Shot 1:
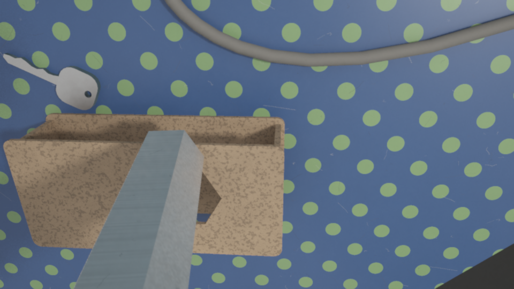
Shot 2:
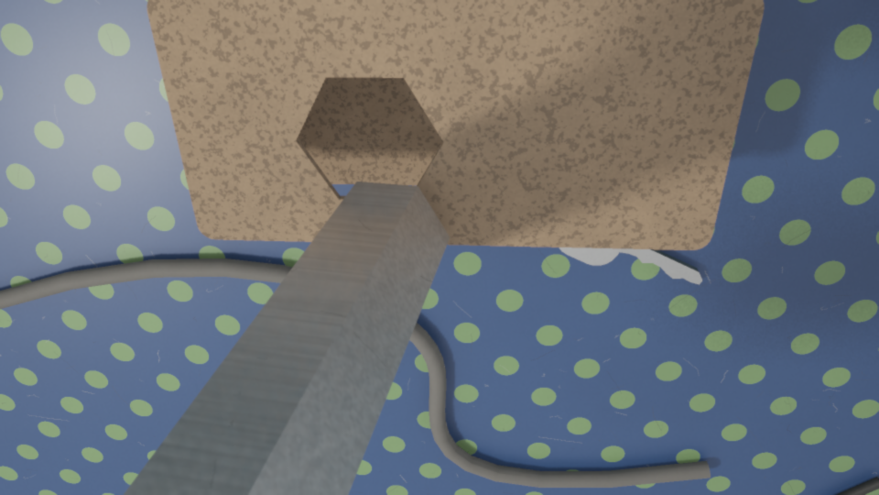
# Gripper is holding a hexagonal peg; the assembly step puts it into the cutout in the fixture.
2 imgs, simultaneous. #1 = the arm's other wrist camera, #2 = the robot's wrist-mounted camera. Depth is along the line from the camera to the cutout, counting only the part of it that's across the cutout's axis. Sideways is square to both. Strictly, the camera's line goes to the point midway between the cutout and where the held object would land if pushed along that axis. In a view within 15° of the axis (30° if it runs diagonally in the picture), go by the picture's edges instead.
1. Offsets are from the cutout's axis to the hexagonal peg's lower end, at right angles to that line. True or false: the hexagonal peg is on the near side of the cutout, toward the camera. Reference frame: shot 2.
False
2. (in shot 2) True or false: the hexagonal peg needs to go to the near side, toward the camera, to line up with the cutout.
True
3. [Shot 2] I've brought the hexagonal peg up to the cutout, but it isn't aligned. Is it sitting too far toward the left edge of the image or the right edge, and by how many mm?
The right edge, 12 mm
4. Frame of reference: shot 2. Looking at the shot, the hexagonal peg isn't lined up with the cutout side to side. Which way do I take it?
Left
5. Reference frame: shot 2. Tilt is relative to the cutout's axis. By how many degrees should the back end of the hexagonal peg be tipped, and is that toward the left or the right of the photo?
8°, toward the right.
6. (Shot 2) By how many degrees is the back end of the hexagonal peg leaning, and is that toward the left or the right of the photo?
8°, toward the left.
